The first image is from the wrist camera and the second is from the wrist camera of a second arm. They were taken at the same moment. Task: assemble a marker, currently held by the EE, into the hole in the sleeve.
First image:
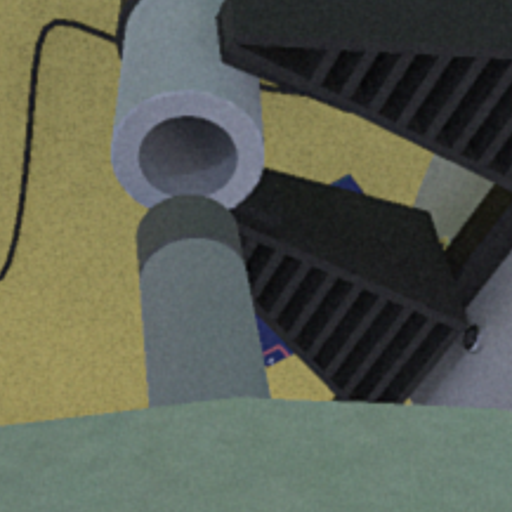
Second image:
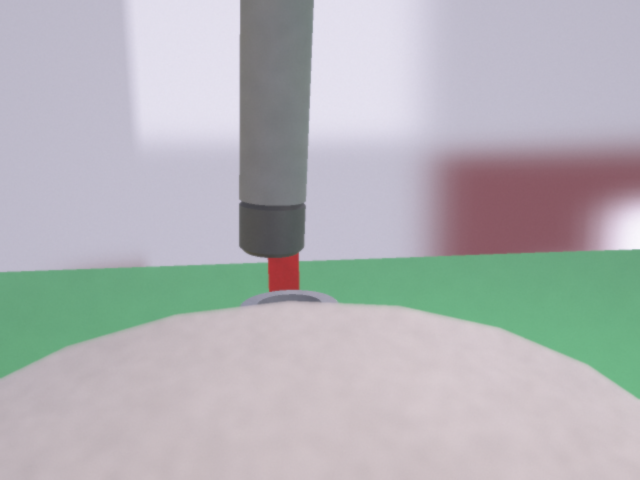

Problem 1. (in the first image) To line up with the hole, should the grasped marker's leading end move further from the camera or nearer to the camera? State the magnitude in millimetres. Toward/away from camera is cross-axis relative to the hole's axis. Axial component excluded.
4 mm nearer
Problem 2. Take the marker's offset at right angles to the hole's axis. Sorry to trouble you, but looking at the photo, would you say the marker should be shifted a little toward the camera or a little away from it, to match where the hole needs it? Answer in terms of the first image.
toward
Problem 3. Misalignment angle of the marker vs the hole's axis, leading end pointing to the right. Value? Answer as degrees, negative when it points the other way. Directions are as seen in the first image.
-5
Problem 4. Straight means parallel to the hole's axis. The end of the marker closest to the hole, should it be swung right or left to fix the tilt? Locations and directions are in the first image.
It should be swung right.
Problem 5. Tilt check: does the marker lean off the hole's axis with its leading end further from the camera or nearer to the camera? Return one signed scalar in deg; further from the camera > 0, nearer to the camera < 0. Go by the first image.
1
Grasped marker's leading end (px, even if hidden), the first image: [186, 231]
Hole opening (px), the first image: [188, 158]
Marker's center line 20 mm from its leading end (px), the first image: [200, 333]
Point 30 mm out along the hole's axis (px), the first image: [184, 302]
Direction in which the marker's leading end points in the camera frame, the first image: [-0.17, -0.59, 0.79]
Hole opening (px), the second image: [289, 303]
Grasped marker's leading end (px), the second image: [271, 250]
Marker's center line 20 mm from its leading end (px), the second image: [273, 149]
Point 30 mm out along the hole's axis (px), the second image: [285, 158]
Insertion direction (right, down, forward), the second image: [0.02, 0.98, 0.18]
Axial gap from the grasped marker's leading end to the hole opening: 12 mm
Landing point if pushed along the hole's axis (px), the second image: [273, 306]
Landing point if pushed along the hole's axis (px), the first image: [187, 179]
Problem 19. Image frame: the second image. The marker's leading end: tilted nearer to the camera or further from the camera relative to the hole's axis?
Further
